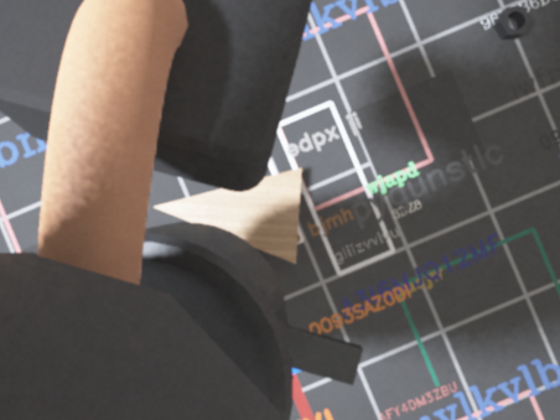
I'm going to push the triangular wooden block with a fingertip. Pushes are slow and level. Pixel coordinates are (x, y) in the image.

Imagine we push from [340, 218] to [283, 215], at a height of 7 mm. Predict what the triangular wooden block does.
It slides along with almost no turn.
